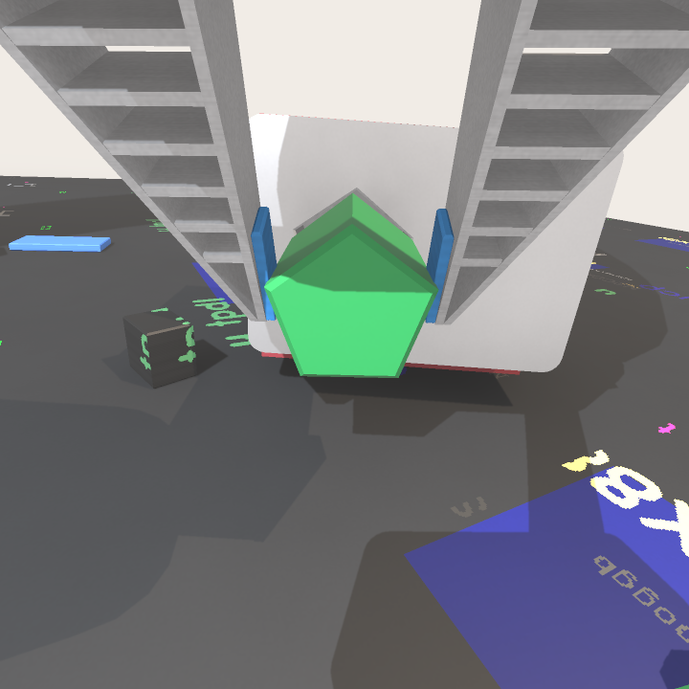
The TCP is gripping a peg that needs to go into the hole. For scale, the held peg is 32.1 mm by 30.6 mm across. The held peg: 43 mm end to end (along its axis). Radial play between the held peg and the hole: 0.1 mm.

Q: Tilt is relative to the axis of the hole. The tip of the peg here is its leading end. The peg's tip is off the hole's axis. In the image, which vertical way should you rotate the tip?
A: Down
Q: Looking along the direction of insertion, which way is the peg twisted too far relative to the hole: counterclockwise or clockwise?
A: counterclockwise
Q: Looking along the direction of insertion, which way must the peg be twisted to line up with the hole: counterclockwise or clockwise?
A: clockwise
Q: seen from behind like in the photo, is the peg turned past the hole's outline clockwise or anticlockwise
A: anticlockwise
